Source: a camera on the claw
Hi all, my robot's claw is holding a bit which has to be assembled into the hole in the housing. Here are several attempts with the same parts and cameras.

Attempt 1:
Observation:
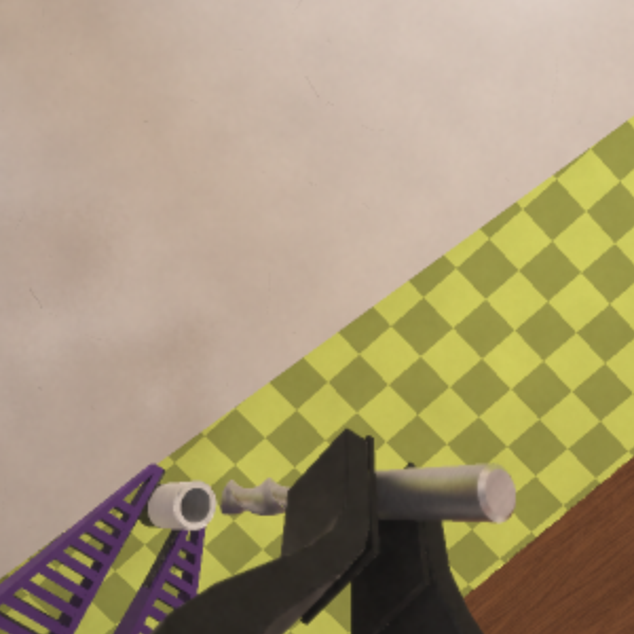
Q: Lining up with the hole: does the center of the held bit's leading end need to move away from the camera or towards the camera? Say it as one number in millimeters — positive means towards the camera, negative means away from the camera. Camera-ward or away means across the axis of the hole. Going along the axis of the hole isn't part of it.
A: 3.5

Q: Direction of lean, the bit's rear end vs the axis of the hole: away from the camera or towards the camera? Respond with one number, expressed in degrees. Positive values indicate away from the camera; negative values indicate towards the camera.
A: 4

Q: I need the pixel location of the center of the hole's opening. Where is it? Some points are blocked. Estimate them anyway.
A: [195, 505]

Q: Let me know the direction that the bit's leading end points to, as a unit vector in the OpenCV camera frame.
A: [-0.55, 0.39, 0.73]

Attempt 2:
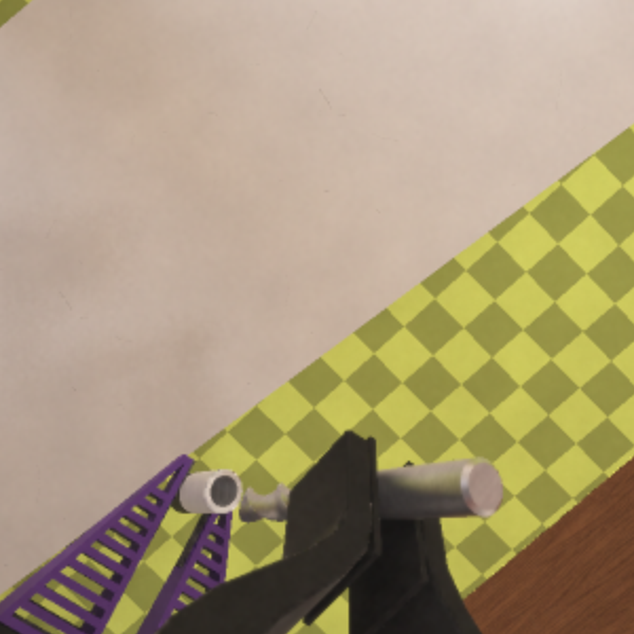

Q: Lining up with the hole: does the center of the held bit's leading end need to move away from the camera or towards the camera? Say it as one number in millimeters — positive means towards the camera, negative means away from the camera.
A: -2.6

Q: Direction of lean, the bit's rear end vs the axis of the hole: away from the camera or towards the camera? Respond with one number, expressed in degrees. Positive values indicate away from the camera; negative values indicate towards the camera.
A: 0

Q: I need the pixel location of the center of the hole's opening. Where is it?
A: [224, 491]

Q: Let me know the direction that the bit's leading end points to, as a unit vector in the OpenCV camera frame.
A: [-0.48, 0.44, 0.76]

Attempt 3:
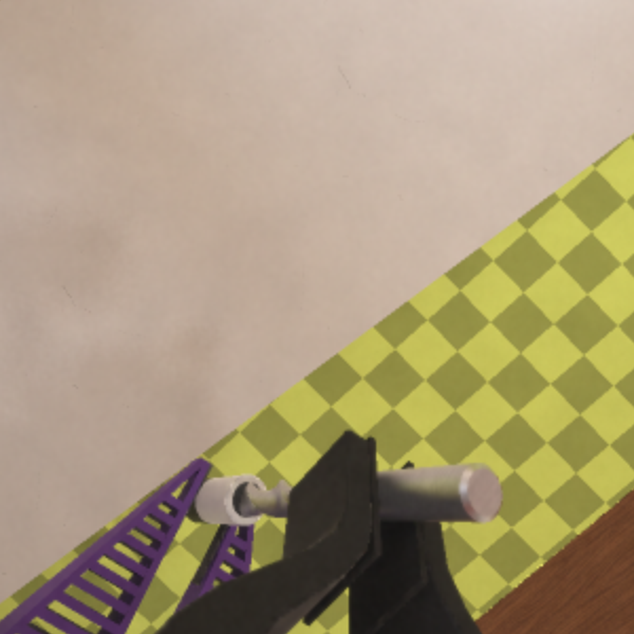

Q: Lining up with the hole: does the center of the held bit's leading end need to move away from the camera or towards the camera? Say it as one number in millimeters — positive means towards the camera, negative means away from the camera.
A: 0.0

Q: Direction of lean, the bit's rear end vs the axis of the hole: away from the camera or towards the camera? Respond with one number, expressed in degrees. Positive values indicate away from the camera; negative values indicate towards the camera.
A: 0

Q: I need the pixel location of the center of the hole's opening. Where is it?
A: [247, 499]

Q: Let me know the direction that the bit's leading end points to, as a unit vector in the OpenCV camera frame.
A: [-0.48, 0.42, 0.77]

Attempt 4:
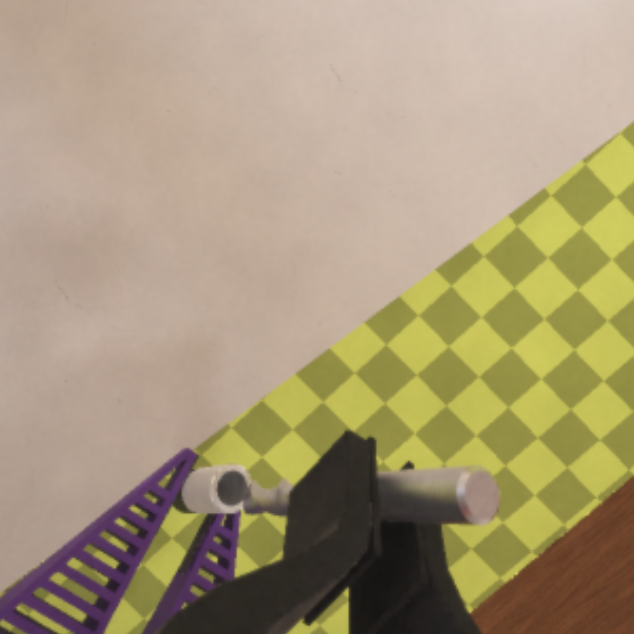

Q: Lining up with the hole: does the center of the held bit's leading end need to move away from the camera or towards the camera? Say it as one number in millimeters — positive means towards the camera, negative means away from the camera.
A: 3.8

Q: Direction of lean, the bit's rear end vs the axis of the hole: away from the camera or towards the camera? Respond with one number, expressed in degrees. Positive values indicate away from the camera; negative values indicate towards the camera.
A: -1

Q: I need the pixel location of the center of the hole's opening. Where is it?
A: [232, 488]

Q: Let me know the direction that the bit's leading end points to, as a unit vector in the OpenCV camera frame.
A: [-0.47, 0.41, 0.78]

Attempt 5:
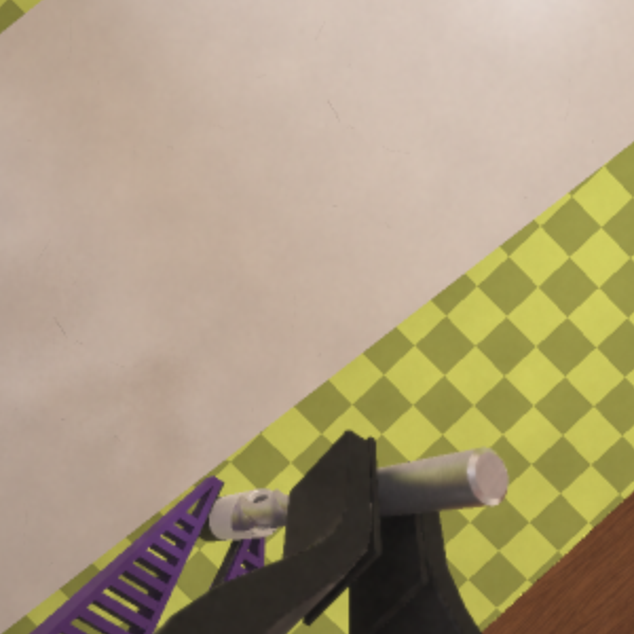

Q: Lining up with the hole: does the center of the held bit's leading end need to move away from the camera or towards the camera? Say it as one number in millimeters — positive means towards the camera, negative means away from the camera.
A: -9.3

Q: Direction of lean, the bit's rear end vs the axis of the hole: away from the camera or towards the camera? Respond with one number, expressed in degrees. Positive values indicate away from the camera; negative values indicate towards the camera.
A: 0

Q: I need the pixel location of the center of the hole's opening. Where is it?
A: [263, 512]

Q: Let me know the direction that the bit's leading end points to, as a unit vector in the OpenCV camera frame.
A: [-0.51, 0.46, 0.73]

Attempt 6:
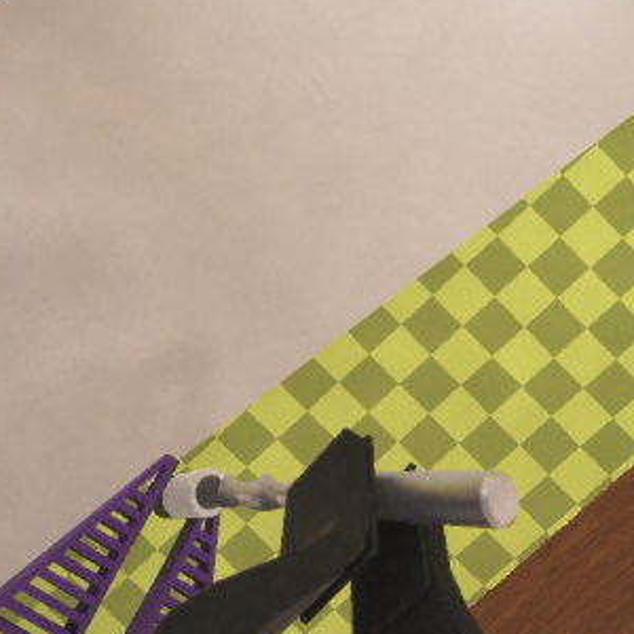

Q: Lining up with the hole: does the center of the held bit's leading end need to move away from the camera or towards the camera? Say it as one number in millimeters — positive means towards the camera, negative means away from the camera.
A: 0.0

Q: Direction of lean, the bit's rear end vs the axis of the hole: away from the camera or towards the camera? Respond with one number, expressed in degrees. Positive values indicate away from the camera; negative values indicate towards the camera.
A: 5

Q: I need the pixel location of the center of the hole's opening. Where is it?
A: [210, 492]

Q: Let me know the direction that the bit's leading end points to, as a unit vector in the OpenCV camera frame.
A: [-0.57, 0.36, 0.74]

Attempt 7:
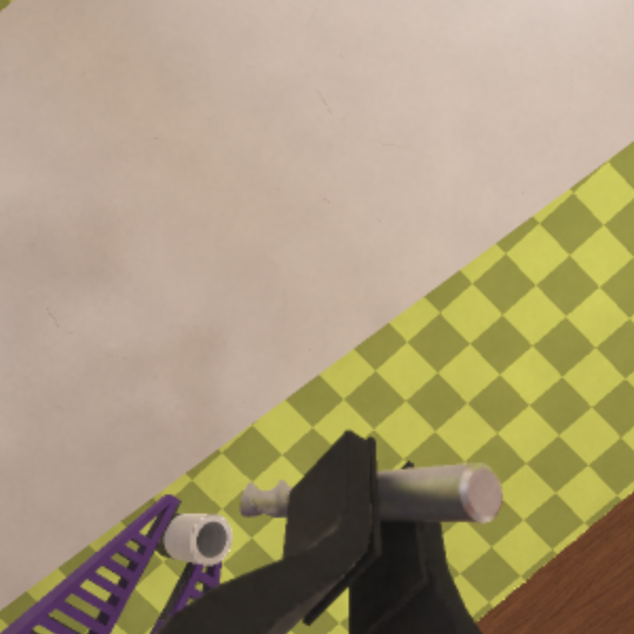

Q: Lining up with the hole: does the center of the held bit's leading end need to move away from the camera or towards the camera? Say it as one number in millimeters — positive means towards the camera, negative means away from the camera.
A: 3.7

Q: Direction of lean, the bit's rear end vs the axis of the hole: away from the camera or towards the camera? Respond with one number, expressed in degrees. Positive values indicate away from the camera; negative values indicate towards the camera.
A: 0

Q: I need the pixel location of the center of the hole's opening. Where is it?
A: [211, 539]

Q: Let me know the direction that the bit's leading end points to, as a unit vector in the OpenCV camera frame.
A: [-0.48, 0.42, 0.77]

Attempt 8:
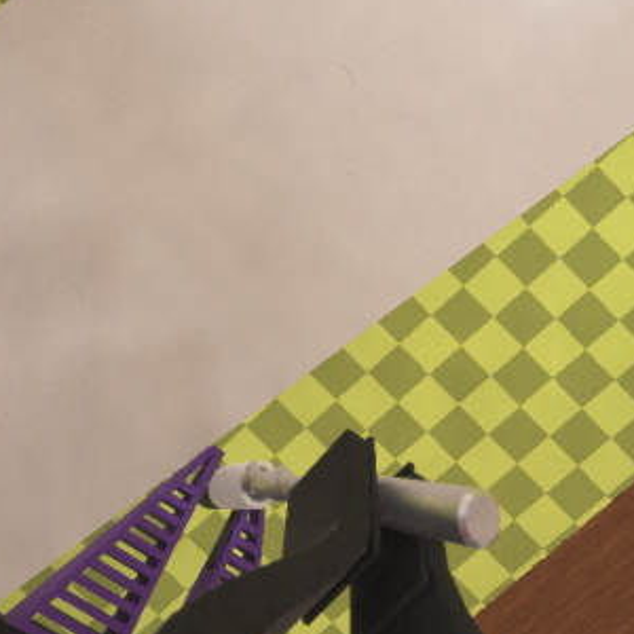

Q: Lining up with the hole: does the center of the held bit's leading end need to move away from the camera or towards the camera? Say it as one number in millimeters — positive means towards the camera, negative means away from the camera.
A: -3.4

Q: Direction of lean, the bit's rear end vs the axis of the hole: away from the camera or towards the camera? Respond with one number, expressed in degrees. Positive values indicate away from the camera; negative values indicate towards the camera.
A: -1

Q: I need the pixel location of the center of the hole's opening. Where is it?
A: [259, 484]

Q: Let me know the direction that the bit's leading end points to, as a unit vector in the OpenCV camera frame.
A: [-0.47, 0.34, 0.81]
